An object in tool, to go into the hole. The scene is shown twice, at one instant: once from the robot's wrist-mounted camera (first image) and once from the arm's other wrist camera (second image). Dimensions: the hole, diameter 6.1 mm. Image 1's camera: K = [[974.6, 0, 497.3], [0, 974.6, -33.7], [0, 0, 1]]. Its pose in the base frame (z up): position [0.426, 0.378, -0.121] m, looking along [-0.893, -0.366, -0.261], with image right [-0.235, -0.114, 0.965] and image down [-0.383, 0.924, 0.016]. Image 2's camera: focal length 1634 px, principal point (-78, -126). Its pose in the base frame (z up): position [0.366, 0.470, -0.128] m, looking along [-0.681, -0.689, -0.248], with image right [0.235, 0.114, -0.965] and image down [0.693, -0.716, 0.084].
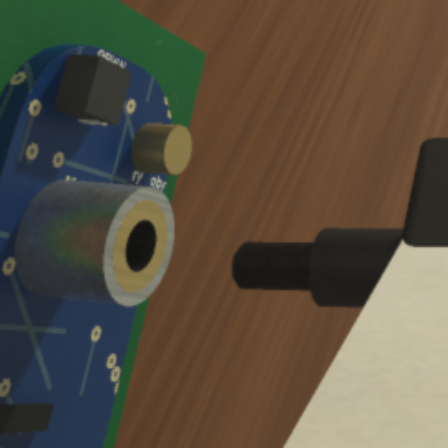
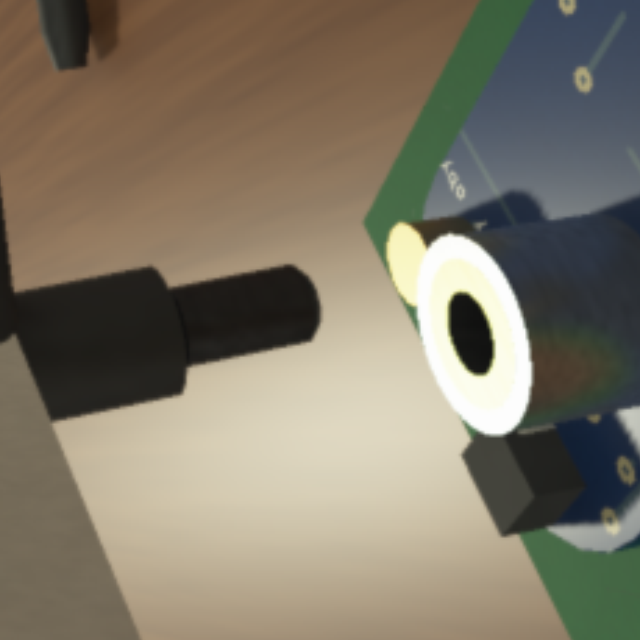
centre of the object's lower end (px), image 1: (239, 265)
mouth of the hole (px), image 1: (140, 245)
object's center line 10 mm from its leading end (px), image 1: (316, 266)
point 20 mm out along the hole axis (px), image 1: (292, 261)
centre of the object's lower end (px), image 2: (309, 300)
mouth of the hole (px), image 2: (470, 333)
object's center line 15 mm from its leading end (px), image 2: (108, 341)
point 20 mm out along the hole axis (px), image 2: (212, 378)
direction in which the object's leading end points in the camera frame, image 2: [0.97, -0.14, 0.19]
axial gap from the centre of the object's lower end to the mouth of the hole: 11.2 mm
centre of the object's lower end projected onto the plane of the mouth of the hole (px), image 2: (448, 278)
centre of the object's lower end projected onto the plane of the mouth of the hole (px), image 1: (157, 256)
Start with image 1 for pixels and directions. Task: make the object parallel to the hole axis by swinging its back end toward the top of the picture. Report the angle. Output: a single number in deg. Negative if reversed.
-4
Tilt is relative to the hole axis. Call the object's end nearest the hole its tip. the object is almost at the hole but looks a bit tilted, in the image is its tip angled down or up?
its tip is angled down.
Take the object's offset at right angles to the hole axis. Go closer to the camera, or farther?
Closer.
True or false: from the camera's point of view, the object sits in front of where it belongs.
False
